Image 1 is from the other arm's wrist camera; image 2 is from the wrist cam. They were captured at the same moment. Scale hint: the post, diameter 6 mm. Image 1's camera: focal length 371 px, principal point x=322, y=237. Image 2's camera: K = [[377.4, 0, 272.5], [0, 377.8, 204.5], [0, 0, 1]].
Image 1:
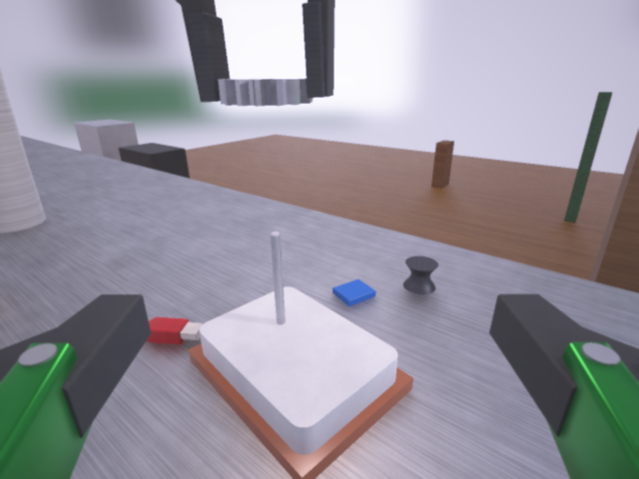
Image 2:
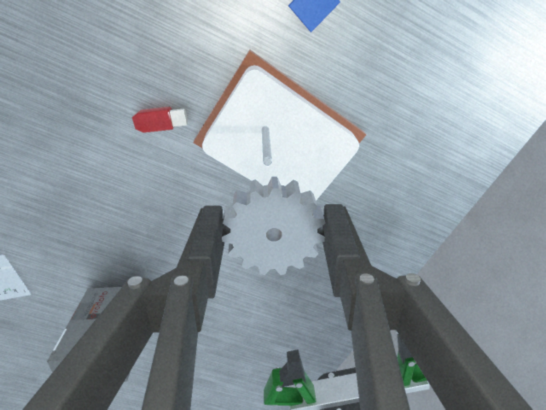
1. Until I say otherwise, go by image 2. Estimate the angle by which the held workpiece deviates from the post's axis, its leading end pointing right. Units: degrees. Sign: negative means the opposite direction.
0
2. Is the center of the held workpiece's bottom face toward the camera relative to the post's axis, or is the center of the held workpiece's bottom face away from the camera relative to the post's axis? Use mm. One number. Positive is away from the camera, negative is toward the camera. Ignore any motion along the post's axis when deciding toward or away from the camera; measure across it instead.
-1
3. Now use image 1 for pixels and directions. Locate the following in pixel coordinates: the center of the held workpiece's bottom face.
x=267, y=102
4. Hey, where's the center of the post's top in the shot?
x=275, y=233
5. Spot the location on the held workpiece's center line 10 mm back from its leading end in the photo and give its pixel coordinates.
x=266, y=81
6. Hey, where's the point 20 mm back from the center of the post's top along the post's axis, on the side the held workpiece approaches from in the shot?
x=272, y=200
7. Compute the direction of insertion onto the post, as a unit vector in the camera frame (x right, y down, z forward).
[0.01, 0.92, 0.40]
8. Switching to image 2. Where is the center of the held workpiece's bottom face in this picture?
x=273, y=221
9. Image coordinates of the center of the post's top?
x=267, y=161
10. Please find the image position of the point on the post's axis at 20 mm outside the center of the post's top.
x=268, y=175
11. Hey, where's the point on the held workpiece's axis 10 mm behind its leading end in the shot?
x=273, y=233
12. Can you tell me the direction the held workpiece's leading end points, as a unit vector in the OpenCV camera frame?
[-0.04, -0.49, 0.87]
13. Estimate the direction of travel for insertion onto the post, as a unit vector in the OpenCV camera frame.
[-0.04, -0.49, 0.87]
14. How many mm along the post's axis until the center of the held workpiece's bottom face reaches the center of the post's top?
72 mm
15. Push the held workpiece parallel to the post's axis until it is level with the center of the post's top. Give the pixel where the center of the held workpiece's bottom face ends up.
x=268, y=160
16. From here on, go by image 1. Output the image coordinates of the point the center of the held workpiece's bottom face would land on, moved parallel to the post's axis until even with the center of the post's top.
x=276, y=232
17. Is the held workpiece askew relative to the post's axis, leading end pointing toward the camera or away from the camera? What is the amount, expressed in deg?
0°
